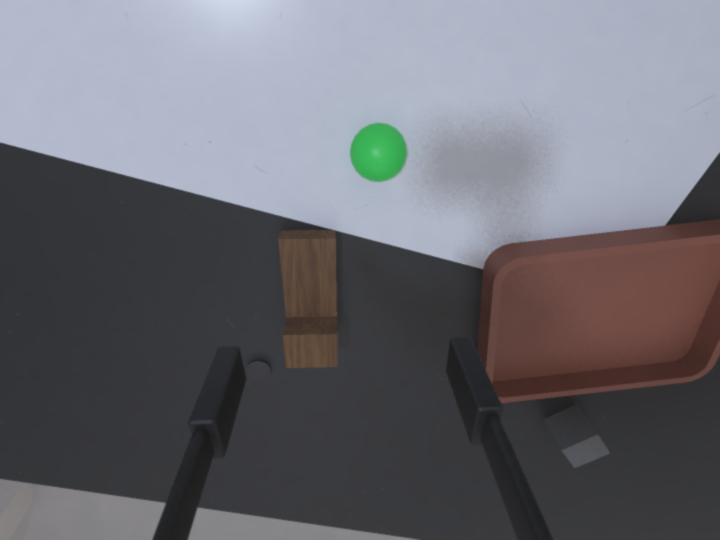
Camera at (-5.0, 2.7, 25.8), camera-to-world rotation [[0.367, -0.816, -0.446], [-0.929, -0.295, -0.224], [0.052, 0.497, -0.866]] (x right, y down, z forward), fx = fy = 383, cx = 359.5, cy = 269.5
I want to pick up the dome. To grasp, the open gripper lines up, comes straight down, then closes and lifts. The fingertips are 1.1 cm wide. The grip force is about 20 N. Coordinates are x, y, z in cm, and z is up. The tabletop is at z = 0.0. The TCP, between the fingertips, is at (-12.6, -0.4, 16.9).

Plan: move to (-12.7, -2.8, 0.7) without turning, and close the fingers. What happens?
The fingers miss it, and close on air.

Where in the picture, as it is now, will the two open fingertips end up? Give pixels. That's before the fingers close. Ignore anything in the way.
(328, 205) and (419, 203)
